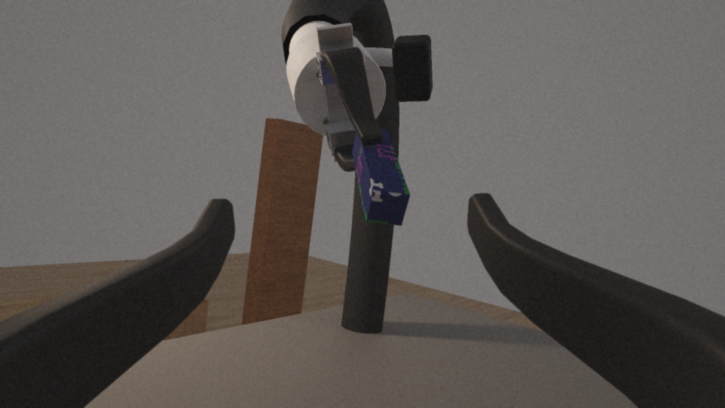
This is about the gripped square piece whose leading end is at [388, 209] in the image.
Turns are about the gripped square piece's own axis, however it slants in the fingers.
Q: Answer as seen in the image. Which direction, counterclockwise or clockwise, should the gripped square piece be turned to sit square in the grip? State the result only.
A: counterclockwise
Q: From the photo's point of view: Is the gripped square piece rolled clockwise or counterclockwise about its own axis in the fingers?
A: clockwise
